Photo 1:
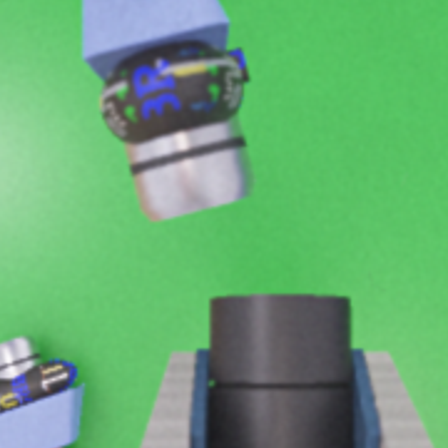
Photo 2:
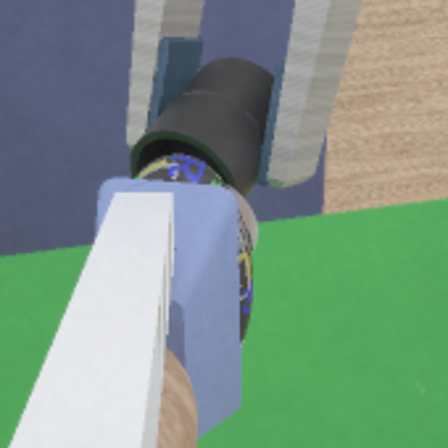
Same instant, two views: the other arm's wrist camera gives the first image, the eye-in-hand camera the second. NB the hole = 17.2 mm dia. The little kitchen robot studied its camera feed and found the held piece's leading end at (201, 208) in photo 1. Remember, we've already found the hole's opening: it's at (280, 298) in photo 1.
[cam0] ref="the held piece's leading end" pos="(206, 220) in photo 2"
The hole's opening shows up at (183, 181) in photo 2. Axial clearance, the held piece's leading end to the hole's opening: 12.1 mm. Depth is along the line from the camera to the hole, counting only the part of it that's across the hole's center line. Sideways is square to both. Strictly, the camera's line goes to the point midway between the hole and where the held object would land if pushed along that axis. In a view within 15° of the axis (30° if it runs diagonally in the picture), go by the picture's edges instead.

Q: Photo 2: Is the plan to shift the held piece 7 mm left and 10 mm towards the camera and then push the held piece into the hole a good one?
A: No. That move goes the wrong way. Tilt the held piece's back end 7° left and 17° away from the camera, pivoting on its tip. Shift the held piece 7 mm left and 10 mm away from the camera. Then guide it straight in.
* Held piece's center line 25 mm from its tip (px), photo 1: (156, 35)
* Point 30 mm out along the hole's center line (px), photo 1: (278, 93)
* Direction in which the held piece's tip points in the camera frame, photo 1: [0.25, 0.97, -0.03]
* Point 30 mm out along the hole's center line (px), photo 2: (87, 302)
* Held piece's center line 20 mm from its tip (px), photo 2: (174, 293)
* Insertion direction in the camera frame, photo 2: [0.40, -0.51, 0.76]
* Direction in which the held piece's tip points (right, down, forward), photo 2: [0.16, -0.38, 0.91]
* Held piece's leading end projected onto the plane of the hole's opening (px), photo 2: (241, 174)
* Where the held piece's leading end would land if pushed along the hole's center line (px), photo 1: (201, 296)

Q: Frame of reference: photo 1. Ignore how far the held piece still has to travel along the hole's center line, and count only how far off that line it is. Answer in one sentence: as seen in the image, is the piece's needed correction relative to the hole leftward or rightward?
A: Its needed correction is rightward.

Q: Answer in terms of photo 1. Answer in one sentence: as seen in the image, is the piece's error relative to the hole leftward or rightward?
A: Its error is leftward.

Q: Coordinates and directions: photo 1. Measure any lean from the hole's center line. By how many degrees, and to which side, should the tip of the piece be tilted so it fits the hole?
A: 15° to the left

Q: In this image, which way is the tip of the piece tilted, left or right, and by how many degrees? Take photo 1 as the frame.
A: Right, 15 degrees
